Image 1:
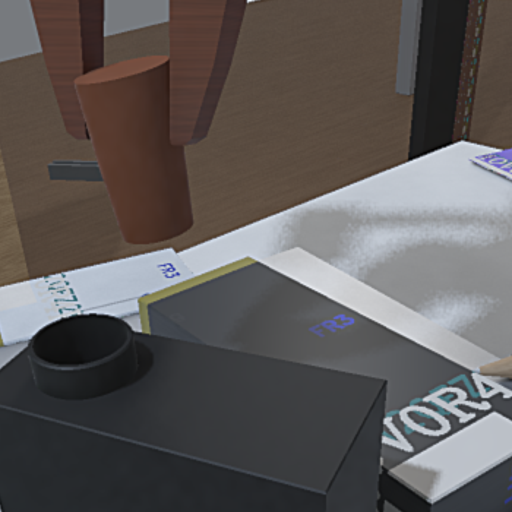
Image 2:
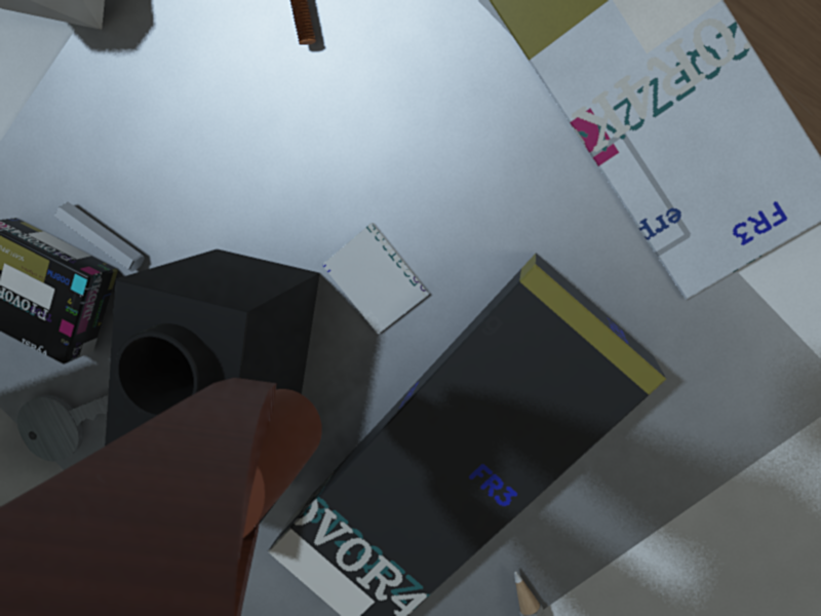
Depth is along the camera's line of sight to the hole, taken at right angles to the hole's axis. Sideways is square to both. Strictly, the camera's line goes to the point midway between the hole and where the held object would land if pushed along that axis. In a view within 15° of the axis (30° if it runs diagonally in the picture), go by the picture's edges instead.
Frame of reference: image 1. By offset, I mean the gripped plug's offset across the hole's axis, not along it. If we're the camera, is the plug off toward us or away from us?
away from us
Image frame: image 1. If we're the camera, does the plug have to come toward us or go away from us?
toward us
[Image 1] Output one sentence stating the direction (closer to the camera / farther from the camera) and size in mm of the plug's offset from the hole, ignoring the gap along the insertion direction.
The plug is 34.4 mm farther from the camera.
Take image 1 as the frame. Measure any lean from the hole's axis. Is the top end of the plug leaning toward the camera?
No
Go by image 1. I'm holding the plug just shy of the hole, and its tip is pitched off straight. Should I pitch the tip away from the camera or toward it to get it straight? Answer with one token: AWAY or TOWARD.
AWAY
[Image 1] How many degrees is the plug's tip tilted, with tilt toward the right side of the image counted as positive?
6.3°
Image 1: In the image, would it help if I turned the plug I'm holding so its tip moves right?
No
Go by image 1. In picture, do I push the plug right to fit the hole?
No
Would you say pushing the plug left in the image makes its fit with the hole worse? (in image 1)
No
